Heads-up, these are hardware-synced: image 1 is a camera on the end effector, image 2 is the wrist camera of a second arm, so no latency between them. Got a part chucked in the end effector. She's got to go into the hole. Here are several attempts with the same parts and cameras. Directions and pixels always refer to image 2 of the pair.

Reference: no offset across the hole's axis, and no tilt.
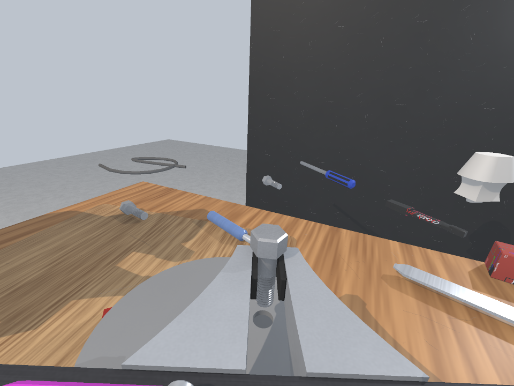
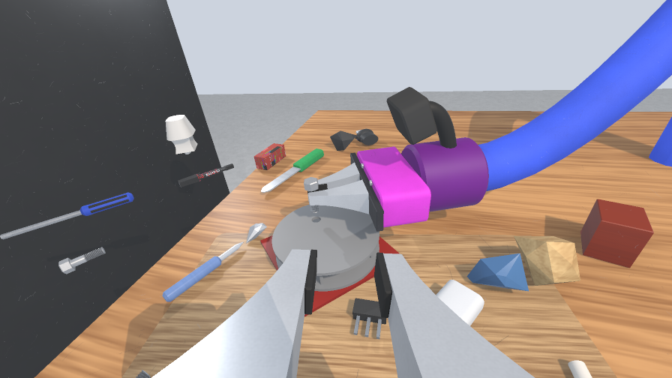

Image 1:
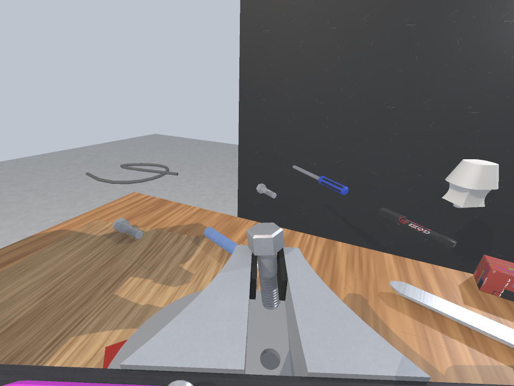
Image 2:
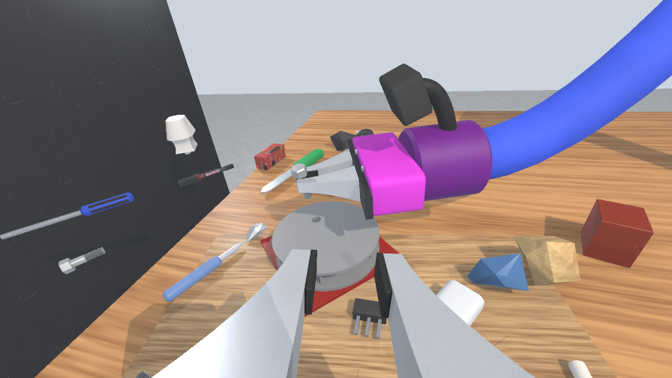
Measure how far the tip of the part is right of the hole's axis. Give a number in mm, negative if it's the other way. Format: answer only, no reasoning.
-4.7

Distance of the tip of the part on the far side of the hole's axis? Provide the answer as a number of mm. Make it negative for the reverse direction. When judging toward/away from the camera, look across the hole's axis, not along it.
-1.1

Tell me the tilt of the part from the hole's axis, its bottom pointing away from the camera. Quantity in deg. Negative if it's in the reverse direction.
8

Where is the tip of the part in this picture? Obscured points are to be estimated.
(307, 196)

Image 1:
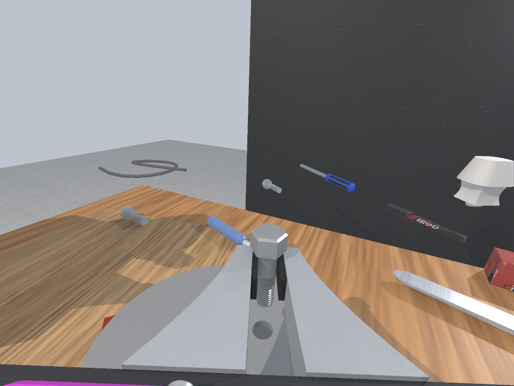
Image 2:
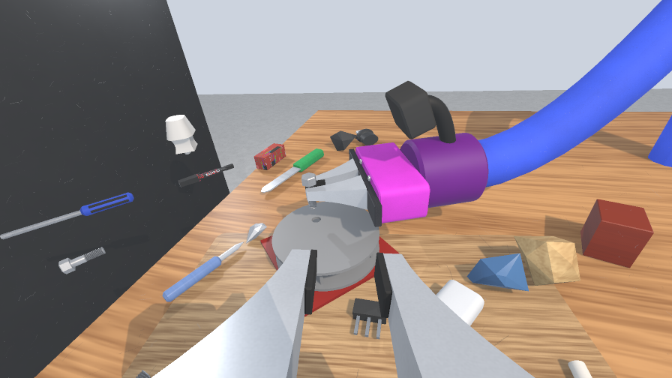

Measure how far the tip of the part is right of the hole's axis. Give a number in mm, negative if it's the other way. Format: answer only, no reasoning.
-1.5

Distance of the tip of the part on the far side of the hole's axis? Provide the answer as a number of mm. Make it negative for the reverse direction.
-0.1

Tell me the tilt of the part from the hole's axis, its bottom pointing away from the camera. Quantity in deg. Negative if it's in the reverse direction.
0

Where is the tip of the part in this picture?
(312, 206)

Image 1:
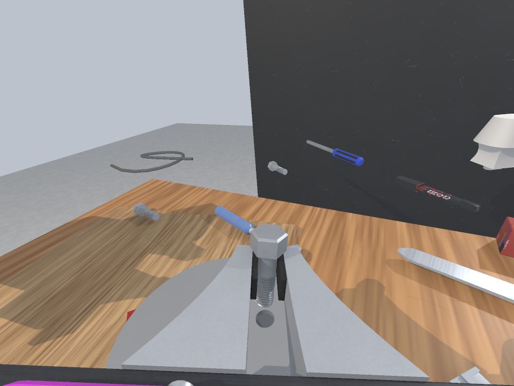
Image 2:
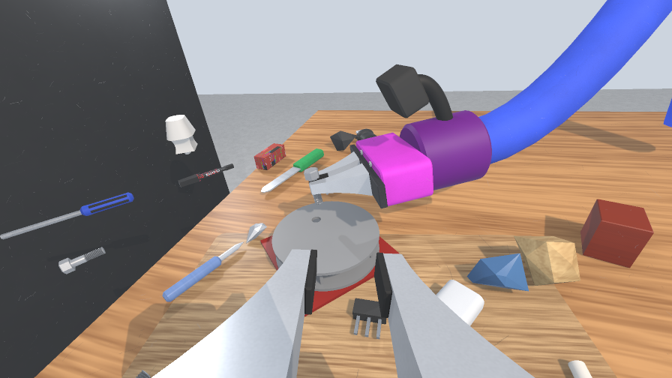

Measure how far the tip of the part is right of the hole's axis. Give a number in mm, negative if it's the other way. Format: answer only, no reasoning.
4.9

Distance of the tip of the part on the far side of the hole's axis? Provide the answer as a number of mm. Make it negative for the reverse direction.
0.8

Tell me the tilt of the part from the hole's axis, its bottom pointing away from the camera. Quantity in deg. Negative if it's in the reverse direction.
-6

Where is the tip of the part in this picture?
(318, 202)

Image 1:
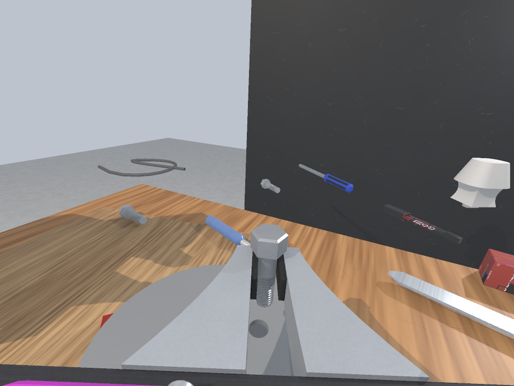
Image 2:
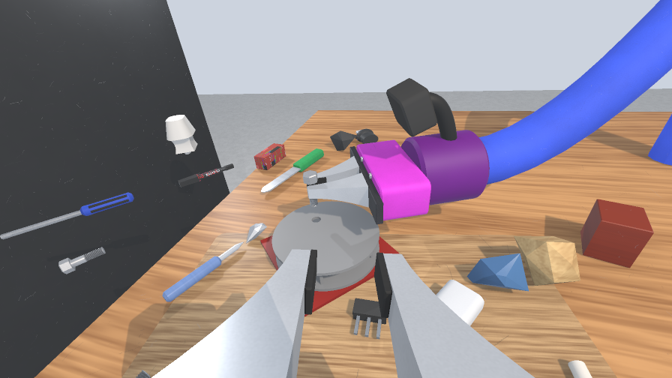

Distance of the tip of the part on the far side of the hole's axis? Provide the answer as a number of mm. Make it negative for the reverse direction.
1.4

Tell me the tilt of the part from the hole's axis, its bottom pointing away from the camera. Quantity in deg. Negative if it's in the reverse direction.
0

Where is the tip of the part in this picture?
(314, 204)

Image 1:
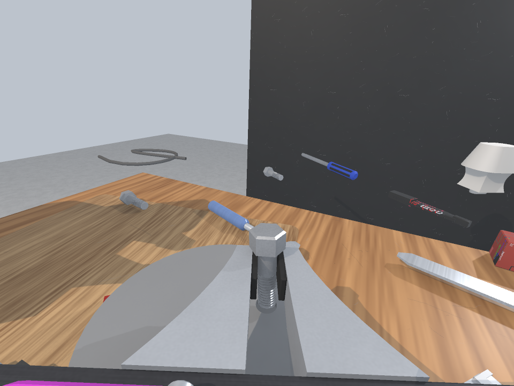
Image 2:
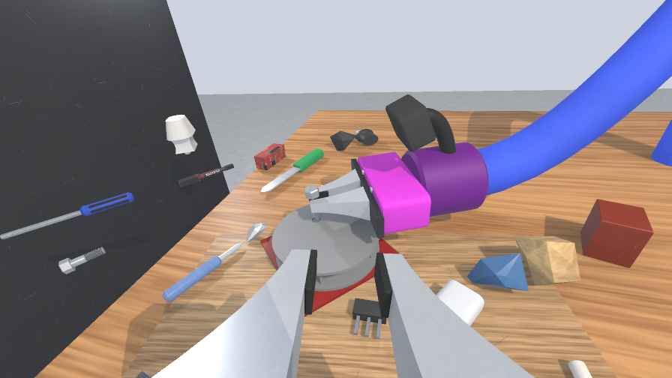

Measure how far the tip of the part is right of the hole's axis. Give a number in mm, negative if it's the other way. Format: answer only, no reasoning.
2.0

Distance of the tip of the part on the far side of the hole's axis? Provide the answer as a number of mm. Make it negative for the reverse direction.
0.0

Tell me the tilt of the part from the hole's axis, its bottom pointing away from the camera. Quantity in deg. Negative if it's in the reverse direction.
3

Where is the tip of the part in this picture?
(317, 216)
